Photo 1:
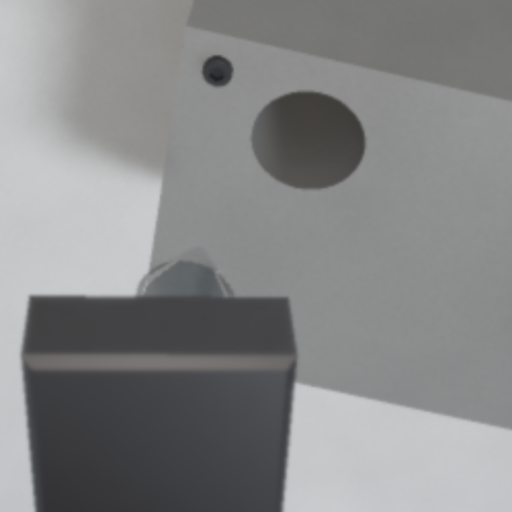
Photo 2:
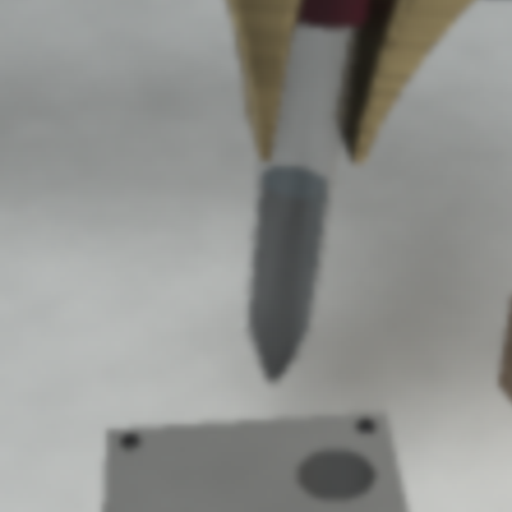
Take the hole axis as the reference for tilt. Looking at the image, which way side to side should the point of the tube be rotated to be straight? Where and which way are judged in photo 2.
Right
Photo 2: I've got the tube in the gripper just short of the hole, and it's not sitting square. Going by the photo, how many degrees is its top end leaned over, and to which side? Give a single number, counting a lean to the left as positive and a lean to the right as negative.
-8°
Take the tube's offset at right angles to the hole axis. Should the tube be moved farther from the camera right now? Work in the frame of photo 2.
No
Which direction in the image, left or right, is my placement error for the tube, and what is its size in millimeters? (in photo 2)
Left, 13.2 mm
